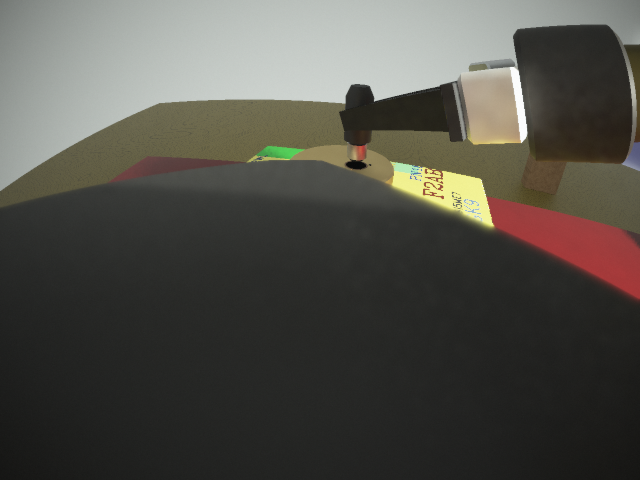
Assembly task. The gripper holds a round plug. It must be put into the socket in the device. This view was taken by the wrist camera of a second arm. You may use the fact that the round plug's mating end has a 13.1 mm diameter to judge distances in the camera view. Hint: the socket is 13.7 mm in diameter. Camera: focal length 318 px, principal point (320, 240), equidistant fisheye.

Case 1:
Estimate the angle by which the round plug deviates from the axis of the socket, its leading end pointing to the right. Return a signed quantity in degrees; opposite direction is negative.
0.0
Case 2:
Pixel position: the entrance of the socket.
(356, 165)
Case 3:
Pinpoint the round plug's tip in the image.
(356, 159)
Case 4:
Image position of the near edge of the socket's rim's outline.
(355, 169)
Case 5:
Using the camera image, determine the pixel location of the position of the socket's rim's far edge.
(356, 161)
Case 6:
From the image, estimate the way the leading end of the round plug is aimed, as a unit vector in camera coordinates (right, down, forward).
[-0.01, 0.80, 0.60]
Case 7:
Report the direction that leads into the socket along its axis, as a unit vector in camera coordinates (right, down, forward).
[-0.01, 0.80, 0.60]
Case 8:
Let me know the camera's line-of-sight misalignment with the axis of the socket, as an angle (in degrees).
66.6 degrees
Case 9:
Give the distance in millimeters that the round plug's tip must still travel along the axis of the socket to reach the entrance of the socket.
4.3 mm
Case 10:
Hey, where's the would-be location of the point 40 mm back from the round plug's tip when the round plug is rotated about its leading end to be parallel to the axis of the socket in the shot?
(359, 101)
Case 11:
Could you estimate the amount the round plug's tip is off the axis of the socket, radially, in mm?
0.0 mm
